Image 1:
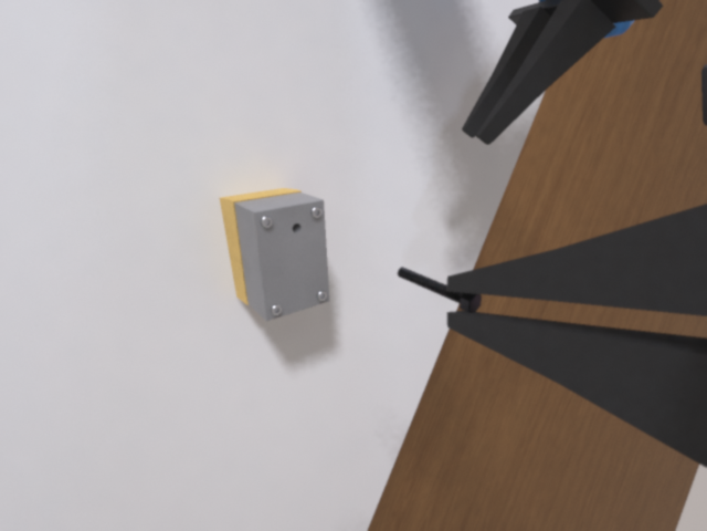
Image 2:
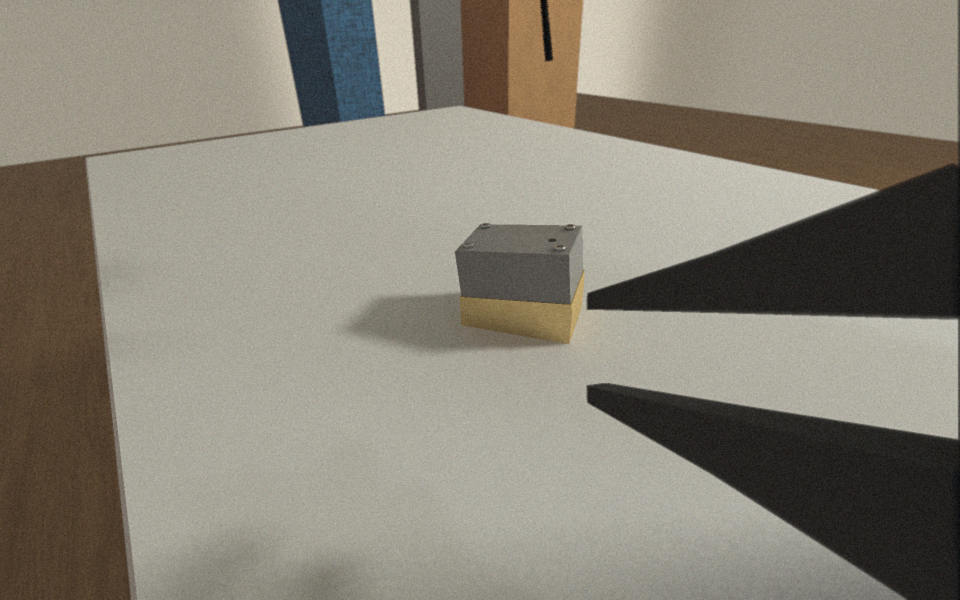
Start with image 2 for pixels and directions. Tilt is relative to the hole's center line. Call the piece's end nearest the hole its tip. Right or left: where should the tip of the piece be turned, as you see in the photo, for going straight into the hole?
left
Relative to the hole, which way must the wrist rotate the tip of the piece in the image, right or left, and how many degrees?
Left, 3 degrees
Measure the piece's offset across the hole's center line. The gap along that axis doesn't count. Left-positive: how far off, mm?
-2.2 mm
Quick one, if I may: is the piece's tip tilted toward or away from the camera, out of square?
Away
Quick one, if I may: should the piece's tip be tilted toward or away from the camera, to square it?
Toward
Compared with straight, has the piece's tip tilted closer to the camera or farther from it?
Farther from the camera.
